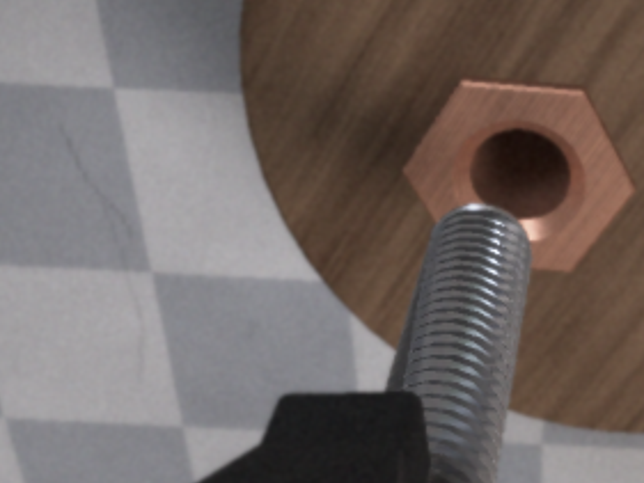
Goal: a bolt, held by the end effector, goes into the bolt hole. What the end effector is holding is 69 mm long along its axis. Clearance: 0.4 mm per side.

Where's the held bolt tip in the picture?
(481, 246)
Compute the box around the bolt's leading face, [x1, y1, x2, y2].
[431, 202, 531, 289]
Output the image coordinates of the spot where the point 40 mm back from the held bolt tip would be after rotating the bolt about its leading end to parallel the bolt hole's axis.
(426, 473)
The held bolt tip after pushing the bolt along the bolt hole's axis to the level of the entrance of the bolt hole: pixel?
(496, 183)
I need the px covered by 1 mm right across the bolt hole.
8.0
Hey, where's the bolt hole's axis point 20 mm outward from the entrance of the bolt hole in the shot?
(501, 264)
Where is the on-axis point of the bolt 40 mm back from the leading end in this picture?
(430, 472)
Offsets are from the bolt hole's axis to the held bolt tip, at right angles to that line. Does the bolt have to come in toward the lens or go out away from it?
in
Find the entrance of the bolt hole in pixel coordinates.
(518, 182)
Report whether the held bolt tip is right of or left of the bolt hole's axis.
Left
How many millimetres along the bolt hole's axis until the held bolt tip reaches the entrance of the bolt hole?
15.8 mm
